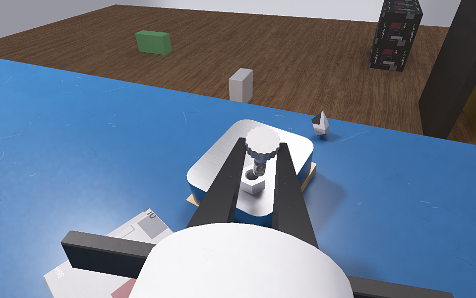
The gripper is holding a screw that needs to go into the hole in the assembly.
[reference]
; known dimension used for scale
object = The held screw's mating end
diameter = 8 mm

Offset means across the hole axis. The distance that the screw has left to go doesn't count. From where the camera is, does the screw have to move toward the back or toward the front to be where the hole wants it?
back
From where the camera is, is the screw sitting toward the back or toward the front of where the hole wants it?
front
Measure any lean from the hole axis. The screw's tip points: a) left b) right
a
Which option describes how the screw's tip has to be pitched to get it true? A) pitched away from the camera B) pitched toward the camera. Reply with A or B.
B
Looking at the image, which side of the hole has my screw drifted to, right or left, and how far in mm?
Right, 5 mm
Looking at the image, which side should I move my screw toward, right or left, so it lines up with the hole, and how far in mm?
Left, 5 mm
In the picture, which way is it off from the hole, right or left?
right
